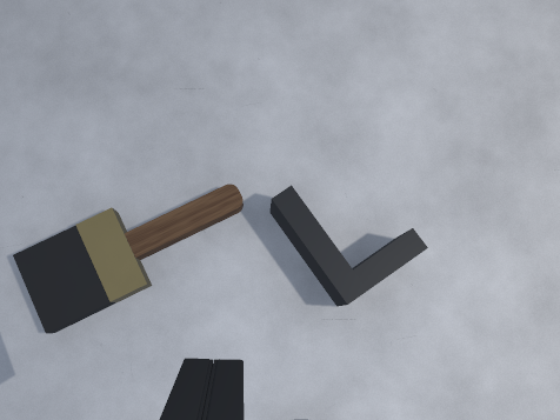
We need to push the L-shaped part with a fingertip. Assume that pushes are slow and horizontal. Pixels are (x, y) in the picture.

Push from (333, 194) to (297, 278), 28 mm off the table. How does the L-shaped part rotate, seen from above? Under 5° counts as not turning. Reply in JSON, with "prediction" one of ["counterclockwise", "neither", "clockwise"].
{"prediction": "counterclockwise"}
